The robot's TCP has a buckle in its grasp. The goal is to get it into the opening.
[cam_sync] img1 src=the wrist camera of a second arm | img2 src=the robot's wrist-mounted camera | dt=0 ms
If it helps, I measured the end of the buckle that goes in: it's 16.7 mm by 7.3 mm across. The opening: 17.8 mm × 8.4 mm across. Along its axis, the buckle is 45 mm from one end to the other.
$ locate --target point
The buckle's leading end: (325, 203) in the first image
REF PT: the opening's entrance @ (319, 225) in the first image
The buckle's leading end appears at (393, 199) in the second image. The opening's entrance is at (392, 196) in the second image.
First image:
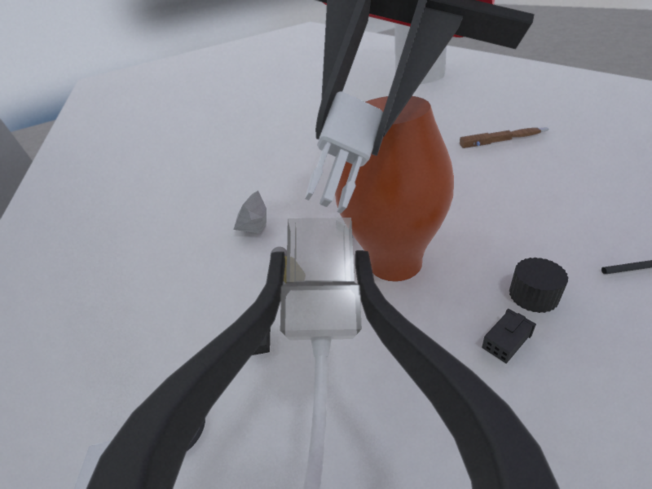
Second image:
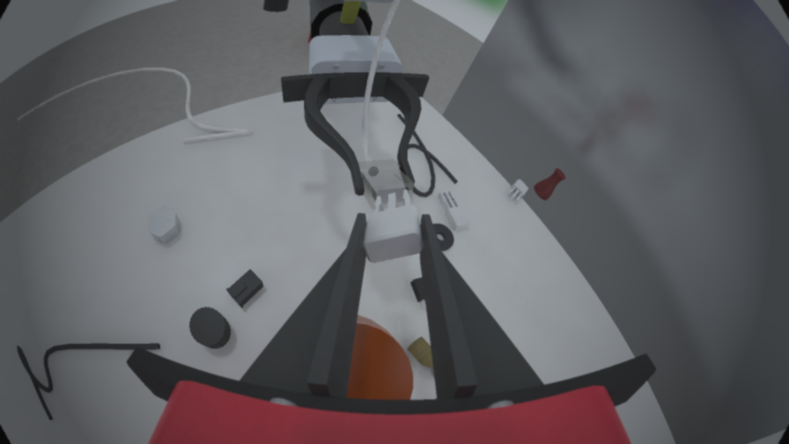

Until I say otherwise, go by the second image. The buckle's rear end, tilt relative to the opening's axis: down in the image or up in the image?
up
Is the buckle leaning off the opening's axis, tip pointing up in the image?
no
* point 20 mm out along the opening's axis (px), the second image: (406, 213)
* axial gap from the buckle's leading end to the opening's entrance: 8.1 mm
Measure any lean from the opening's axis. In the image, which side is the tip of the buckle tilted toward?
Right
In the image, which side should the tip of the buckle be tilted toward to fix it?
Left
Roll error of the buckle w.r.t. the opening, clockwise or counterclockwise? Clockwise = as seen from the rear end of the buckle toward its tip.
counterclockwise
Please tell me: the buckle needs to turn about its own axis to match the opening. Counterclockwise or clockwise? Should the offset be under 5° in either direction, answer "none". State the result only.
clockwise
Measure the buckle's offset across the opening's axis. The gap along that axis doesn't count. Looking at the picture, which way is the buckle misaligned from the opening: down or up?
Up
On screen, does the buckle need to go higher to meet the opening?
No
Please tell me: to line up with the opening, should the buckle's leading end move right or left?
right
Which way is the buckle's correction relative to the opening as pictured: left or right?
Right
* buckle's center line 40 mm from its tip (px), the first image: (355, 116)
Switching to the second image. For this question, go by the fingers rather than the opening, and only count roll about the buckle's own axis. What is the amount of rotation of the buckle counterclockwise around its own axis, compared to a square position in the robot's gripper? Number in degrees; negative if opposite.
15
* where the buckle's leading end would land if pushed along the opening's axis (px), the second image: (388, 193)
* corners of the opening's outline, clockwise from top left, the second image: (376, 190), (409, 187), (408, 201), (376, 205)
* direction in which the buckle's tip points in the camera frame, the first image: [-0.30, 0.91, -0.27]
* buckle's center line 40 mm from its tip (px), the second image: (393, 240)
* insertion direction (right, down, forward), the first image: [0.02, 0.94, -0.34]
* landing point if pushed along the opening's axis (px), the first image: (325, 223)
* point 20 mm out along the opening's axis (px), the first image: (319, 178)
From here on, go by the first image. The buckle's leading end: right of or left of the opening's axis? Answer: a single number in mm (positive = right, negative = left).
2.3
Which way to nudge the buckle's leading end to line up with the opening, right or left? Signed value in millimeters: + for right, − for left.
-2.3
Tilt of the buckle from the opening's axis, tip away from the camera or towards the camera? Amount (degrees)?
away, 3°
